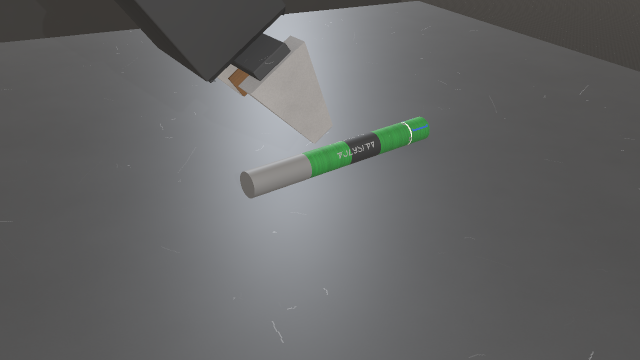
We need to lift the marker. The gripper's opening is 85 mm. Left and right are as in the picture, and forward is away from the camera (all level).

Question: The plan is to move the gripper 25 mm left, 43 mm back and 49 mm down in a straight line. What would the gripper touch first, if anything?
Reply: The table
